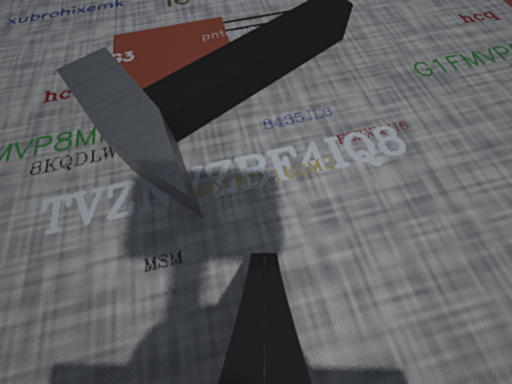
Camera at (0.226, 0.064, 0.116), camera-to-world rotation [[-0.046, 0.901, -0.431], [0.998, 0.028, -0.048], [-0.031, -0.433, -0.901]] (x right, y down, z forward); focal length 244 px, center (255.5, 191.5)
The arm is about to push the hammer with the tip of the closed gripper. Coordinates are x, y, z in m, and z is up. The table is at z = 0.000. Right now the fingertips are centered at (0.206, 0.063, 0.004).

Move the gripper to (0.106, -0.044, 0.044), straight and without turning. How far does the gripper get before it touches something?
About 0.036 m
